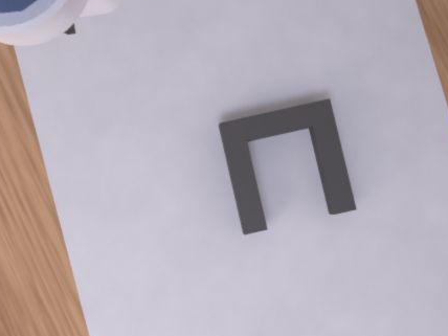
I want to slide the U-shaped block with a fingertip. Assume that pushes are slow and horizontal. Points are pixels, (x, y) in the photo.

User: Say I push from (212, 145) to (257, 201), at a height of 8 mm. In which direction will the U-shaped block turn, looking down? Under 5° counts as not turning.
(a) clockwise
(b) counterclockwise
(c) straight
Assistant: b
